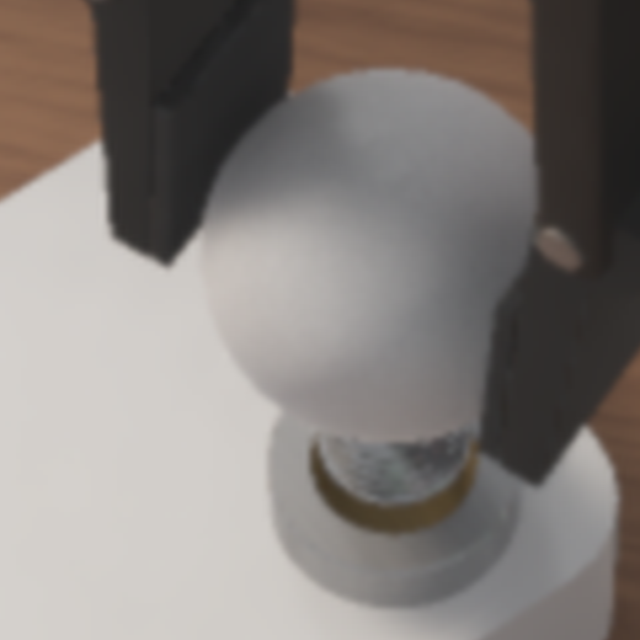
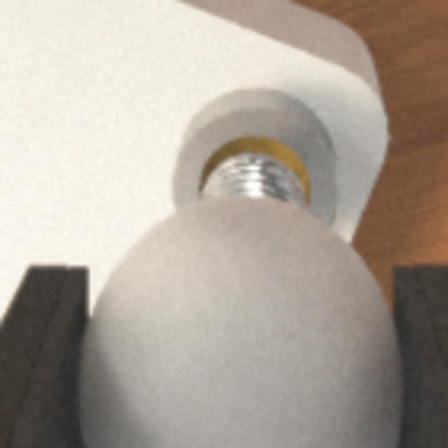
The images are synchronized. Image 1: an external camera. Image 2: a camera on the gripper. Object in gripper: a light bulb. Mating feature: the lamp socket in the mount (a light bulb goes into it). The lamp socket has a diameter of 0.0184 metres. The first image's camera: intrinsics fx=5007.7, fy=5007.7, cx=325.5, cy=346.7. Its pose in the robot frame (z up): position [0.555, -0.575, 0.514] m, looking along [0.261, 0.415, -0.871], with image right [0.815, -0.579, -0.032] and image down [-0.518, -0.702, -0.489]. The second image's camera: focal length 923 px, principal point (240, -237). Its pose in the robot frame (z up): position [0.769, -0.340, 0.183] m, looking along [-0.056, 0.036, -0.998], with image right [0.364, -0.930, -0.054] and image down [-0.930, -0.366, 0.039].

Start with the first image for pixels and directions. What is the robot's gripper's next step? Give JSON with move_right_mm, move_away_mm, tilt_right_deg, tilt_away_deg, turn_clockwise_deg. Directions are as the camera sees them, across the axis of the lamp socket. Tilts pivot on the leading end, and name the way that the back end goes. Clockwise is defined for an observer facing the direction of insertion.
{"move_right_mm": -0.2, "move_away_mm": -0.3, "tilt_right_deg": 0, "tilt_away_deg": 0, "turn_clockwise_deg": 0}
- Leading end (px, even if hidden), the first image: (394, 439)
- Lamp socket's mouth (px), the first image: (393, 459)
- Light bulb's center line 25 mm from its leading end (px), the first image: (390, 324)
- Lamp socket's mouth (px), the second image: (254, 190)
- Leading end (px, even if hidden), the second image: (253, 201)
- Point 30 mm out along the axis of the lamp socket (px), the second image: (245, 305)
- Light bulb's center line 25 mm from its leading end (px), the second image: (246, 298)
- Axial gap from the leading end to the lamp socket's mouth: 4.1 mm
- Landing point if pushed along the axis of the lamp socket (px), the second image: (254, 188)
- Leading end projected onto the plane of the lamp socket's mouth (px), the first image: (395, 457)

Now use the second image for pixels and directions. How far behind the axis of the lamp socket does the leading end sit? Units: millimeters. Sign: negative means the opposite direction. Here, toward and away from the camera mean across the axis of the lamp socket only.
-0.3
